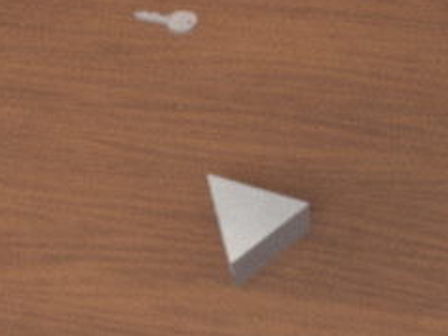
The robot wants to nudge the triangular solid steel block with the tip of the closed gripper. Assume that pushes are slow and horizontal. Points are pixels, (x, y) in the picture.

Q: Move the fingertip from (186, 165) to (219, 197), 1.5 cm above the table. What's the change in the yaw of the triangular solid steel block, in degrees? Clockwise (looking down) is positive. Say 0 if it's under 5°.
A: 0
